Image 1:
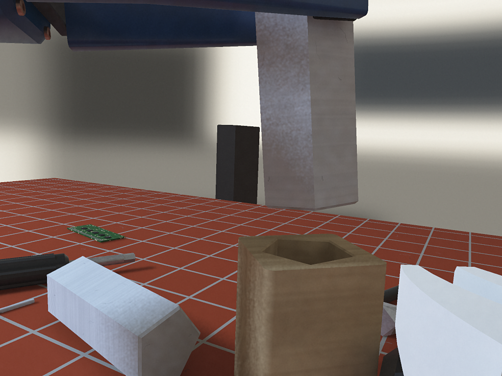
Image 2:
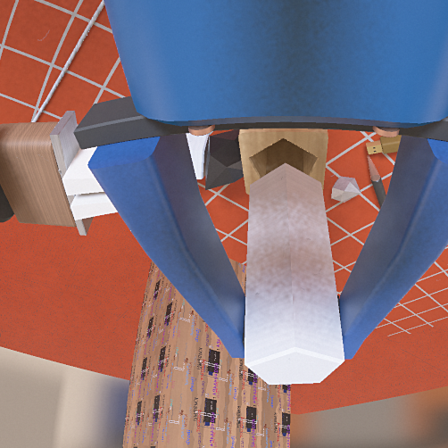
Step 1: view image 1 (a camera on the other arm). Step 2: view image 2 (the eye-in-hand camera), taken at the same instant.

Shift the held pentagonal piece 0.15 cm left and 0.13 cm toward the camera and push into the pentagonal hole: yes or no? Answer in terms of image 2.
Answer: No. Swing the held pentagonal piece's back end 3 degrees left and 5 degrees away from the camera, pivoting on its leading end. Then make that move, and slide it straight in.
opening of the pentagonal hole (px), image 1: [306, 249]
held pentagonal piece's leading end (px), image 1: [310, 203]
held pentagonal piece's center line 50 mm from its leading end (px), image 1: [305, 87]
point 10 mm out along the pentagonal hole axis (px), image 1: [307, 226]
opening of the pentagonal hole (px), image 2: [283, 165]
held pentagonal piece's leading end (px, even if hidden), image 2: [285, 190]
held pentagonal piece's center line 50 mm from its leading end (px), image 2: [289, 258]
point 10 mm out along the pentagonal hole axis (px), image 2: [283, 176]
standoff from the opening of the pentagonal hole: 1.99 cm
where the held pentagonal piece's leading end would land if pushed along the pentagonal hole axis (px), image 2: [286, 167]
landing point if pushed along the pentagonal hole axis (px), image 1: [307, 247]
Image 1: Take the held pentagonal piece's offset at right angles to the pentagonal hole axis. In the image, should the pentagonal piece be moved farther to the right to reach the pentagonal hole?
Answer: No
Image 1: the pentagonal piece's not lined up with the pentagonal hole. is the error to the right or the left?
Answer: to the right
